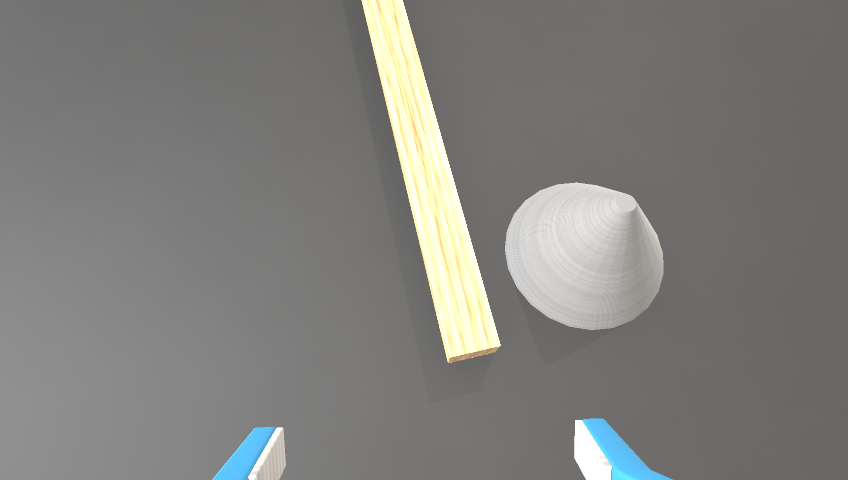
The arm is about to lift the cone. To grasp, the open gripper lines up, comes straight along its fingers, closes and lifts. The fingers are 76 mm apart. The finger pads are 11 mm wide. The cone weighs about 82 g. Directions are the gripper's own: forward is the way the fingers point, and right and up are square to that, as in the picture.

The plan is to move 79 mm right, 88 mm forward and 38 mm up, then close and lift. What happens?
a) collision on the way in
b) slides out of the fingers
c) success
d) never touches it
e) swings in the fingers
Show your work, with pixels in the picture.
Open fingertips: [517, 245] and [690, 241]
Their height above the table: 24 mm
Way in: clear.
The fingers overlap it by 19 mm from their tips.
They meet a corner or a slope.
That's too steep for friction to hold.
Answer: b

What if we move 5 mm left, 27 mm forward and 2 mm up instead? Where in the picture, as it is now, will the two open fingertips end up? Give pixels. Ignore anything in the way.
[293, 392] and [531, 385]

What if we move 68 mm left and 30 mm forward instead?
[103, 398] and [336, 392]
